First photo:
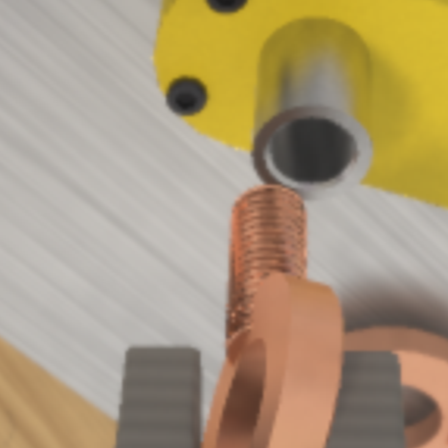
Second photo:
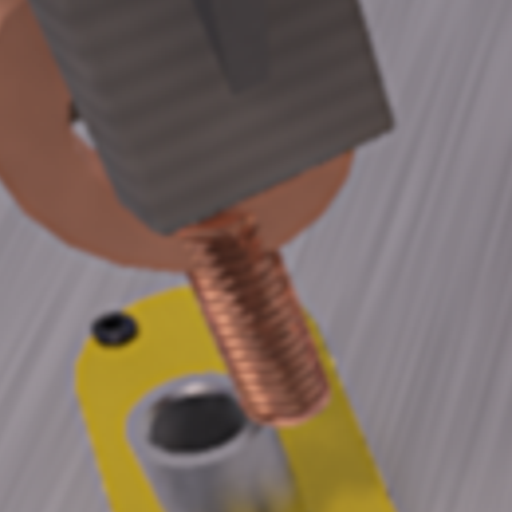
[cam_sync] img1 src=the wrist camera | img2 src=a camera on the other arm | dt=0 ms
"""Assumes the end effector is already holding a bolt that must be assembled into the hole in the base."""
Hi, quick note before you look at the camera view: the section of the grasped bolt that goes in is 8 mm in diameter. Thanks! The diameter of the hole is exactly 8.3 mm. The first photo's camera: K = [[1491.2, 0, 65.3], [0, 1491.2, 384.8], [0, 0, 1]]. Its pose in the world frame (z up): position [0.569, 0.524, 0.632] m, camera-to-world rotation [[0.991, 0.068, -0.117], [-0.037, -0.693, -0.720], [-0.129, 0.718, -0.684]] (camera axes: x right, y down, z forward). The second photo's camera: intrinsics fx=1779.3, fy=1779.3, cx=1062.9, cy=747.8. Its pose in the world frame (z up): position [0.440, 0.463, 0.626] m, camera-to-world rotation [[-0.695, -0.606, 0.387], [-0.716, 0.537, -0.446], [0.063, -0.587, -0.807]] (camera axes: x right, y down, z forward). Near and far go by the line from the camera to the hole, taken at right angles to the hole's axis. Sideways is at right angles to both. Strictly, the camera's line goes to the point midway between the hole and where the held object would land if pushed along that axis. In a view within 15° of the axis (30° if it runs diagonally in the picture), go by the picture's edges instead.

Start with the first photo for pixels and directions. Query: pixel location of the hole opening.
(311, 154)
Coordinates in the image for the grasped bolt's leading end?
(269, 212)
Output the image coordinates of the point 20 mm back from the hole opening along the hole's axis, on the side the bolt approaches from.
(307, 287)
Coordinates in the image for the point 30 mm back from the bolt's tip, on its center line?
(264, 422)
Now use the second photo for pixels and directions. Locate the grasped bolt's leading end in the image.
(288, 399)
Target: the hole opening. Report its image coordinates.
(196, 418)
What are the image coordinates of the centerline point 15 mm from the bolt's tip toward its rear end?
(234, 265)
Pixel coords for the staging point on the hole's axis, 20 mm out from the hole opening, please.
(115, 237)
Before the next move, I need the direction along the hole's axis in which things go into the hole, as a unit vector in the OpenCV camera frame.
[-0.06, 0.59, 0.81]
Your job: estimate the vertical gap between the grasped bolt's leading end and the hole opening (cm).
0.08 cm
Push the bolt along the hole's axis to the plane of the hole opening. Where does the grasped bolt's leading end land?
(290, 405)
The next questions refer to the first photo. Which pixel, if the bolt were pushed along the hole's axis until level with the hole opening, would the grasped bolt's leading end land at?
(269, 207)
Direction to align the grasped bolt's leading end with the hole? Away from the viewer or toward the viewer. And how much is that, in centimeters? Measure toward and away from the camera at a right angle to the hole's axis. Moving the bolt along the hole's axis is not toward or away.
toward, 0.70 cm
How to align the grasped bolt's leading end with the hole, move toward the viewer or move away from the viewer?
toward
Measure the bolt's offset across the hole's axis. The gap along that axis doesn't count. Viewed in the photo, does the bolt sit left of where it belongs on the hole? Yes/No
Yes
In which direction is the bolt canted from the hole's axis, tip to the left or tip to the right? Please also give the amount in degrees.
left, 1.2°
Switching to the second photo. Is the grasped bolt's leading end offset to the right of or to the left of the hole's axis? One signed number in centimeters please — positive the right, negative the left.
+0.79
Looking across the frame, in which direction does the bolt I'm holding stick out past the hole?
To the right.
